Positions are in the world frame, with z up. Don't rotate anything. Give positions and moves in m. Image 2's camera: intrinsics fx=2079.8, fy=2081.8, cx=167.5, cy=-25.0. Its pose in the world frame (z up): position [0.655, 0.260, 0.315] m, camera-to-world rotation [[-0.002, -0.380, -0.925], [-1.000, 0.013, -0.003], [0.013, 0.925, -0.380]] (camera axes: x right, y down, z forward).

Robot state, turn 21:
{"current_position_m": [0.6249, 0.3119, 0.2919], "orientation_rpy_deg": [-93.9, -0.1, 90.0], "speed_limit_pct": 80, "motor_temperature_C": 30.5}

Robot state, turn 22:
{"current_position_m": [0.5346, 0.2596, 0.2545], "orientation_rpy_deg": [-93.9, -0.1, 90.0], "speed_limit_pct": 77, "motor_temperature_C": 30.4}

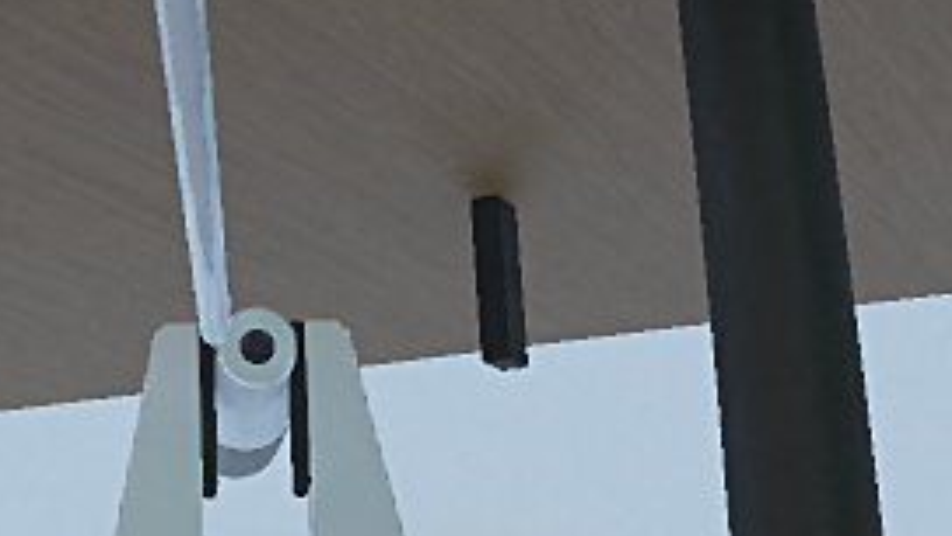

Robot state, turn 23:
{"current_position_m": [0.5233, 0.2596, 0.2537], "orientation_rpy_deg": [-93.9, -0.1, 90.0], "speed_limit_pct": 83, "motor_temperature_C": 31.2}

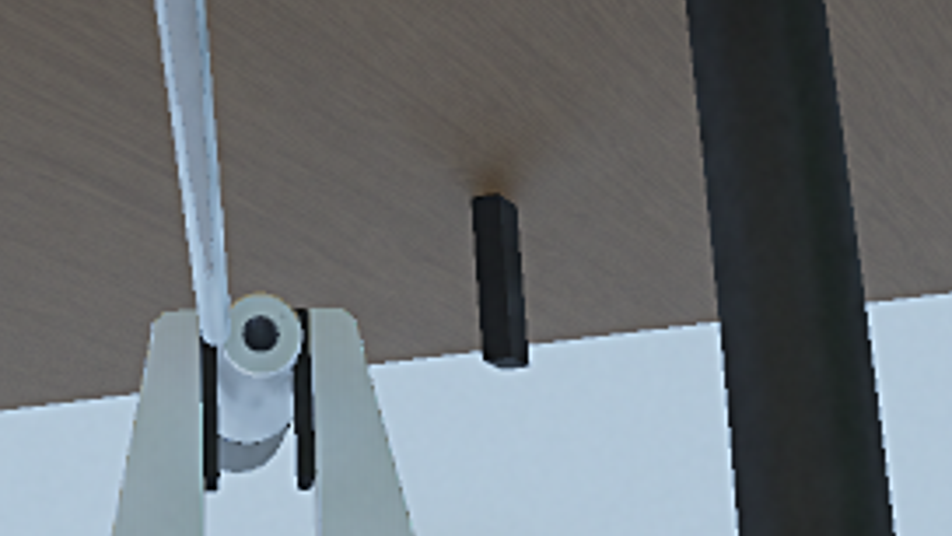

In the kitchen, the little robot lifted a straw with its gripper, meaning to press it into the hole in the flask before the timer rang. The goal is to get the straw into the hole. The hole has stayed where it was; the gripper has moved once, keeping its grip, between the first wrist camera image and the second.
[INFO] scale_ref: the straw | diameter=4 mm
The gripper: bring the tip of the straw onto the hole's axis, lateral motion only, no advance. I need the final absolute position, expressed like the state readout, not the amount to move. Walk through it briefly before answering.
Now at [0.5233, 0.2596, 0.2537]
Move by [0.0000, -0.0060, 0.0003]
x: 0.5233 + 0.0000 = 0.5233
y: 0.2596 - 0.0060 = 0.2536
z: 0.2537 + 0.0003 = 0.2540
Final answer: [0.5233, 0.2536, 0.2540]
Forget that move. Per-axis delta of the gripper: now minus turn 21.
[-0.1016, -0.0523, -0.0382]
